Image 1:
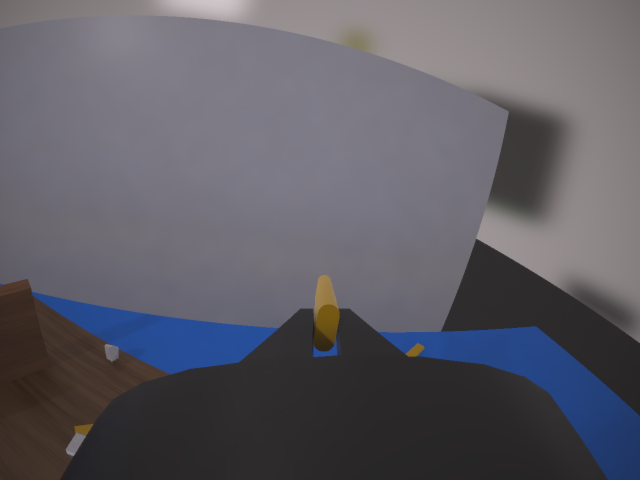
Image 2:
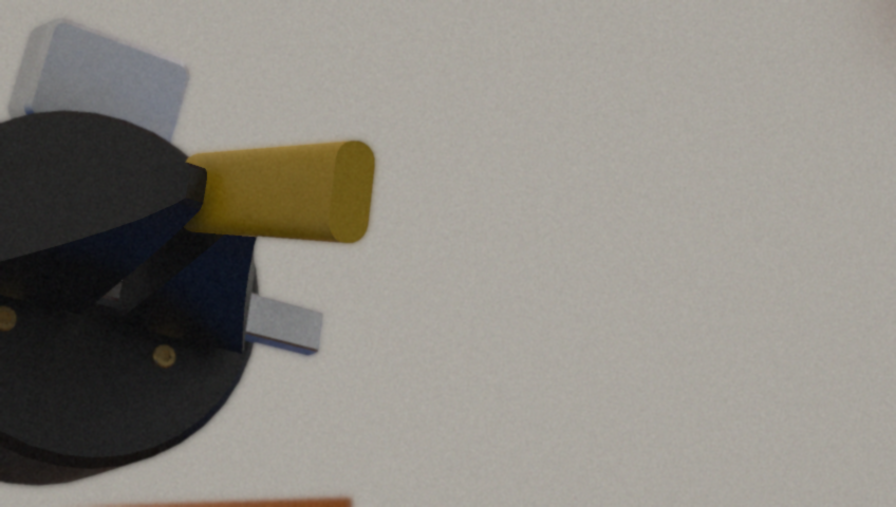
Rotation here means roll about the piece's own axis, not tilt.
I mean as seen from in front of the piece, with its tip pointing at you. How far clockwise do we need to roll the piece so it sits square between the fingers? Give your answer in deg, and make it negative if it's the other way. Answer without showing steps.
9
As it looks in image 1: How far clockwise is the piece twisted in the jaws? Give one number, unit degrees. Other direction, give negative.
9
